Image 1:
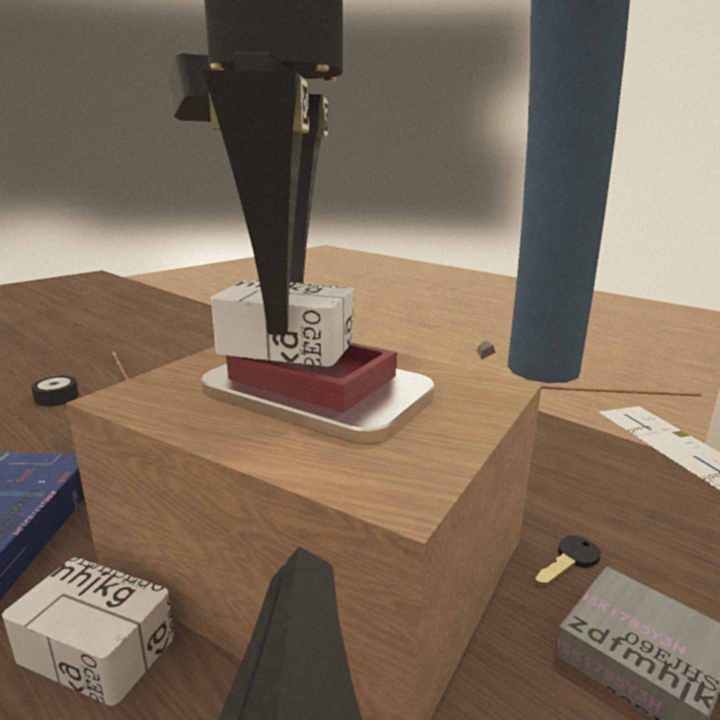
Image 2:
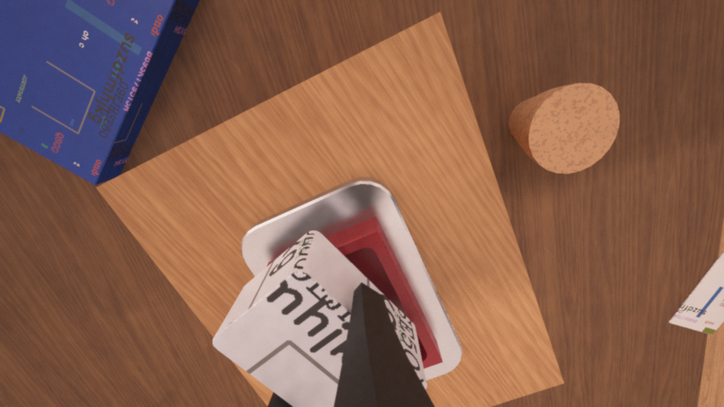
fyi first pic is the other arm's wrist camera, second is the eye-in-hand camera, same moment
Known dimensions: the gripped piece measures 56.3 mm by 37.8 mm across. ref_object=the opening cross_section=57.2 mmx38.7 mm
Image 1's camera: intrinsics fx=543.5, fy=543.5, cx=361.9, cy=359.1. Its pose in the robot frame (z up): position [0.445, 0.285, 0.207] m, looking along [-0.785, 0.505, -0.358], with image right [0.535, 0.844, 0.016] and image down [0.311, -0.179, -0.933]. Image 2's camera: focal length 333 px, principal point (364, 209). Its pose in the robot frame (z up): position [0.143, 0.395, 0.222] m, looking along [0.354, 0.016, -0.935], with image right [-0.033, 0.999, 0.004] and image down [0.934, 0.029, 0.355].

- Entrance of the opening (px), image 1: (312, 352)
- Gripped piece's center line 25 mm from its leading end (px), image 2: (323, 363)
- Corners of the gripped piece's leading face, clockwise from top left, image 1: (213, 354), (249, 328), (354, 339), (331, 367)
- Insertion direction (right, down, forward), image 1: [-0.02, 0.93, 0.36]
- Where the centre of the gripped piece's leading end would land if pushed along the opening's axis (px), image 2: (331, 305)
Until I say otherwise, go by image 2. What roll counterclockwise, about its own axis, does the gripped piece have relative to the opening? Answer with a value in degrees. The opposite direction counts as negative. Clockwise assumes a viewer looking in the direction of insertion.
17
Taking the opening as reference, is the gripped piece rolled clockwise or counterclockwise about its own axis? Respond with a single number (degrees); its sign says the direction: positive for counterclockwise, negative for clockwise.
17
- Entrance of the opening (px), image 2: (356, 323)
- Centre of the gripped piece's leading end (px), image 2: (331, 309)
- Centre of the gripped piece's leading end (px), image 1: (286, 346)
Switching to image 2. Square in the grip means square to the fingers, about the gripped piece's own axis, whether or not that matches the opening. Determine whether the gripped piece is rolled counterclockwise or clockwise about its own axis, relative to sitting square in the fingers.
Clockwise
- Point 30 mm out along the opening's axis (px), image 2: (354, 391)
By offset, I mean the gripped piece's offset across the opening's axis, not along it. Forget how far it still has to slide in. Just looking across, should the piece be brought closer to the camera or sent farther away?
farther away
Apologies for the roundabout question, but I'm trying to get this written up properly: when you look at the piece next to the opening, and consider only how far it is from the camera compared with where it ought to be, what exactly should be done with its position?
Move it farther from the camera
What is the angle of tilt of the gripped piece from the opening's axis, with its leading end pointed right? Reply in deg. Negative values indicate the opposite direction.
0
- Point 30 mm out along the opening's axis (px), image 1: (311, 290)
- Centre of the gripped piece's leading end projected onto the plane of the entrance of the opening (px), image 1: (287, 351)
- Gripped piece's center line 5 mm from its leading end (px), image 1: (286, 336)
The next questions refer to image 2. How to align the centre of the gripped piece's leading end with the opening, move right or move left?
Right
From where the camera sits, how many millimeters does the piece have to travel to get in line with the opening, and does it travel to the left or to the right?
9.9 mm, to the right
